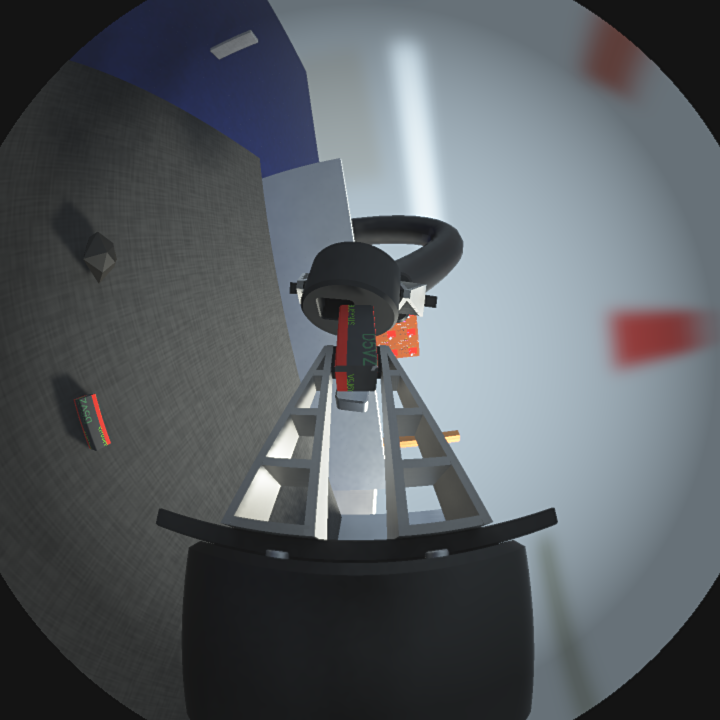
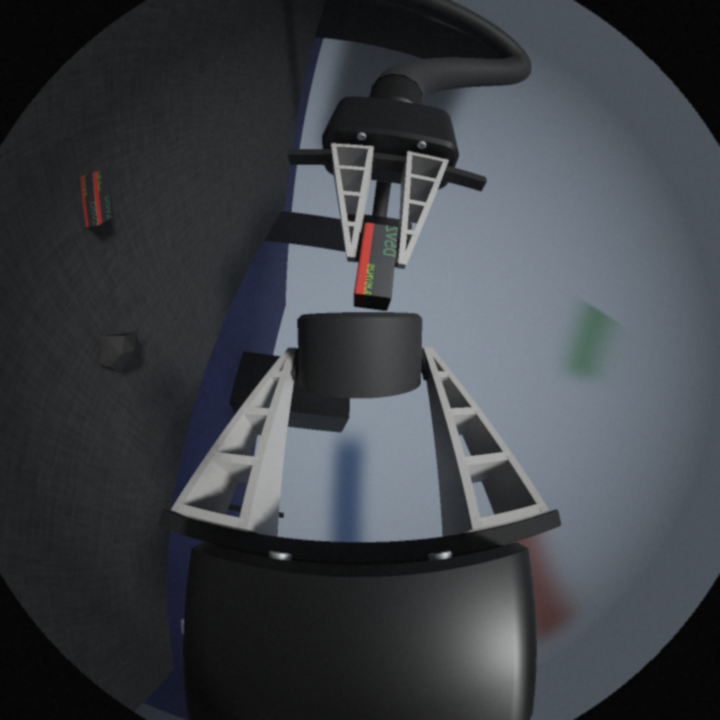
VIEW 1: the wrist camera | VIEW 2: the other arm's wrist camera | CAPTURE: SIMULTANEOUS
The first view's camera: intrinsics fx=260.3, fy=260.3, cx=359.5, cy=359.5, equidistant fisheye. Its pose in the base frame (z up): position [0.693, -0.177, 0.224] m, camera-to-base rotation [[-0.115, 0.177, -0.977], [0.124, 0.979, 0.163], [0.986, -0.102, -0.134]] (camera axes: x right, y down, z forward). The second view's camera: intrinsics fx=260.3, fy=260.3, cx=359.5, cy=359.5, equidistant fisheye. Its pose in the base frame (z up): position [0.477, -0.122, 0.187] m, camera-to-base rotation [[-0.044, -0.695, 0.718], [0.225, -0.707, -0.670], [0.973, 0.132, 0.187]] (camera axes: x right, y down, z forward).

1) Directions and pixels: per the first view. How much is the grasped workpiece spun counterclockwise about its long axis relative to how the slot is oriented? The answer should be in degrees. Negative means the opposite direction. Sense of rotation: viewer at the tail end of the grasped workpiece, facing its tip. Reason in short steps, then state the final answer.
Across its tip, its midline runs from (340, 318) to (372, 318)
Matched to the slot, that would run from (340, 318) to (372, 318)
So it's rolled about 0°
So: 0

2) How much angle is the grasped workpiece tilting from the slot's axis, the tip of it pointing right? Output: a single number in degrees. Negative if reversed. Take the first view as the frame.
-5

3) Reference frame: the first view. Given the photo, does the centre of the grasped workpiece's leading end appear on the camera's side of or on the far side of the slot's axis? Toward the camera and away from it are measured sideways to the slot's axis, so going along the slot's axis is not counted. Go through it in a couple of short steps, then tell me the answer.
The first view: tip at (356, 318), slot at (336, 310)
The second view: tip at (371, 302), slot at (345, 314)
Let g be the gap along the axis, d the offset away from the first view's camera, and s the offset to the right in the first view
s ≈ 10.3 mm
In the first view it looks 1.7 mm out along the axis: 0.83 g + 0.56 d - 0.03 s = 1.7
In the second view it looks 4.7 mm out along the axis: 1.0 g + 0.02 d = 4.7
Solving: g = 4.8 mm, d = -3.5 mm
So: camera's side

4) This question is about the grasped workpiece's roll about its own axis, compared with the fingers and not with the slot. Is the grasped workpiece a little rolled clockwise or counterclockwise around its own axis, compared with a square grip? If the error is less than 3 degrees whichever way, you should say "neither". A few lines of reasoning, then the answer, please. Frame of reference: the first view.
Across its tip, its midline runs from (340, 318) to (372, 318)
Square in the fingers, that would run from (340, 318) to (372, 318)
So it's rolled about 0°
So: neither

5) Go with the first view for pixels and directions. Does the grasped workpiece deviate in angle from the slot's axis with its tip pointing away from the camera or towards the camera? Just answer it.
away

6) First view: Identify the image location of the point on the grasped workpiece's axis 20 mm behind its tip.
(356, 348)

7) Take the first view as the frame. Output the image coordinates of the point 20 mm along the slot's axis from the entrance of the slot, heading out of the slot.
(328, 346)

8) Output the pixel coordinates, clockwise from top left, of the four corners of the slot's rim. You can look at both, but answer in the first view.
(316, 298), (352, 301), (354, 321), (321, 318)

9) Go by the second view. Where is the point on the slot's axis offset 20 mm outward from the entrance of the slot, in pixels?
(345, 266)

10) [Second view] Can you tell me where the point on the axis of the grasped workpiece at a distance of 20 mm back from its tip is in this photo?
(376, 262)

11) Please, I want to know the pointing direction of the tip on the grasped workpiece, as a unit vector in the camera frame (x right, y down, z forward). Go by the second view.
[-0.13, 0.98, -0.18]

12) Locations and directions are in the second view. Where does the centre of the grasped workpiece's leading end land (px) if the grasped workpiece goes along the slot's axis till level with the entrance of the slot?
(371, 314)

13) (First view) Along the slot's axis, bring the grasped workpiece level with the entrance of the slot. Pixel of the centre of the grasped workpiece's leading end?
(357, 310)
